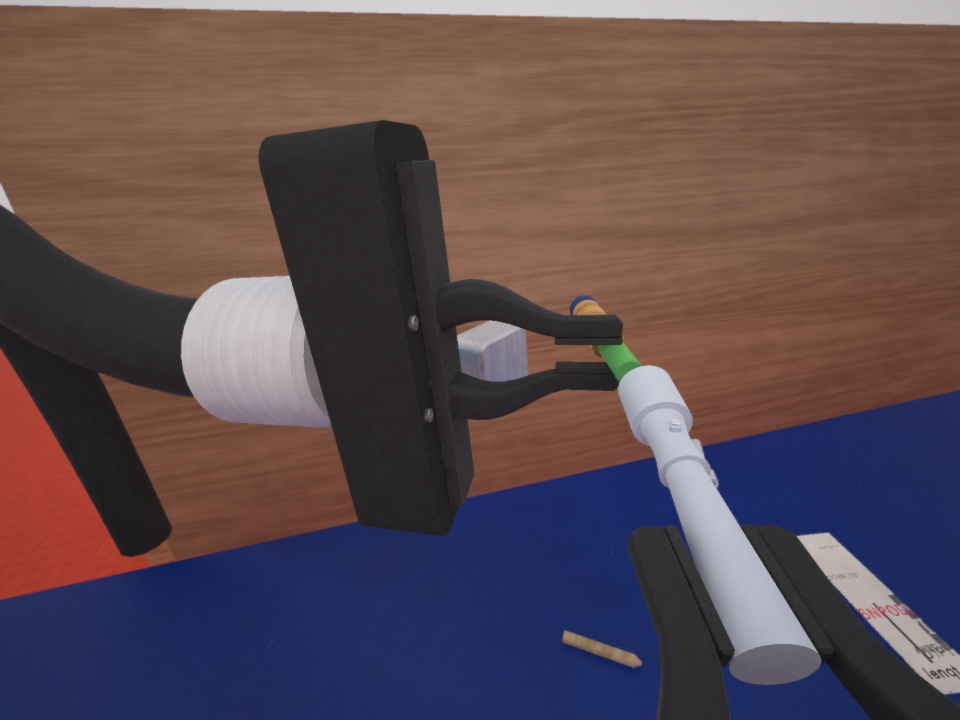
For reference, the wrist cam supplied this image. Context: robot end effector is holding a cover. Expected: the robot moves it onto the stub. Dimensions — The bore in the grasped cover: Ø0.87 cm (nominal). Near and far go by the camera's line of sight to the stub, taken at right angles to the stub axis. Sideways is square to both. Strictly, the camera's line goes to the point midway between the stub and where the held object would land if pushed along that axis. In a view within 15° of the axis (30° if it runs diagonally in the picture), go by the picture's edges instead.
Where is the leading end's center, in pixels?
(644, 386)
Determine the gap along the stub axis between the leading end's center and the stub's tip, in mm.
7 mm
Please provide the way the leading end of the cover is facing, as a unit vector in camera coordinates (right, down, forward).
[0.07, -0.51, 0.86]
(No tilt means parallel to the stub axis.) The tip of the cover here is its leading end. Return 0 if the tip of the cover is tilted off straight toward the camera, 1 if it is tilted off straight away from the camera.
0
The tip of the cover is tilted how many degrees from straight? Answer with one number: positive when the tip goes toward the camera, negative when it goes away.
+2°
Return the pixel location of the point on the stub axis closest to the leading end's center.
(638, 385)
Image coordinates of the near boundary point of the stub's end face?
(622, 364)
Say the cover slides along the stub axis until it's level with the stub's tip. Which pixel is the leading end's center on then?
(635, 374)
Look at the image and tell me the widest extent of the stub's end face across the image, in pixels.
28 px
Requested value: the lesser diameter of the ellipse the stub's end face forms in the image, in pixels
23 px
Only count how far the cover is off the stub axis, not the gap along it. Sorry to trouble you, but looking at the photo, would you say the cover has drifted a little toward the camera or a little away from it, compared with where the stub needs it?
away
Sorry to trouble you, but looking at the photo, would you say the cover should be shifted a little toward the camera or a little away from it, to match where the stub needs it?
toward
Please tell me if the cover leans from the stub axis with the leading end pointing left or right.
right
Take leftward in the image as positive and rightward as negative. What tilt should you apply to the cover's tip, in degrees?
7°
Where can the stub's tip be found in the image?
(629, 373)
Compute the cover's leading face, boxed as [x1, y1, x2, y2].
[617, 365, 670, 406]
